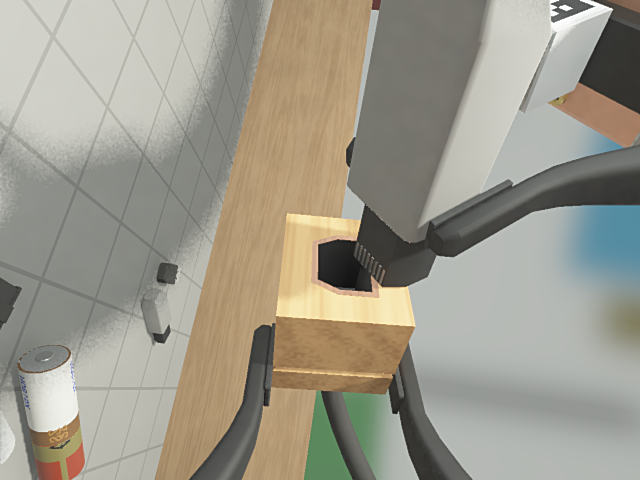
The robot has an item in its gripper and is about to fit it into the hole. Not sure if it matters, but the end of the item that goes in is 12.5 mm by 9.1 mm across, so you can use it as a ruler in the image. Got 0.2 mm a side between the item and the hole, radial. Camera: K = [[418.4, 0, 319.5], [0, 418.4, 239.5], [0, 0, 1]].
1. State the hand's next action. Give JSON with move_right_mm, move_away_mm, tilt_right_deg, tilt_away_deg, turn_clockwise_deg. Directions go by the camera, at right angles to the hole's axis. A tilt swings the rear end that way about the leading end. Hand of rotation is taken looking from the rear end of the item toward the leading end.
{"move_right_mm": -7.5, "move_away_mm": -2.4, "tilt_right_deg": 0, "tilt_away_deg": 0, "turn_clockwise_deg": 33}
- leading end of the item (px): (386, 263)
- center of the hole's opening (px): (343, 263)
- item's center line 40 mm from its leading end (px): (458, 31)
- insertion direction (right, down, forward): [-0.11, 0.74, 0.67]
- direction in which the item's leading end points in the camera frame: [-0.11, 0.74, 0.67]
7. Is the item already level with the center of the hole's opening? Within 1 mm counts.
yes
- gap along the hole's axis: 0.4 mm
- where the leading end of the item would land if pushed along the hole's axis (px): (385, 265)
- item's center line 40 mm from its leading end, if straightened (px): (458, 31)
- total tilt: 0°
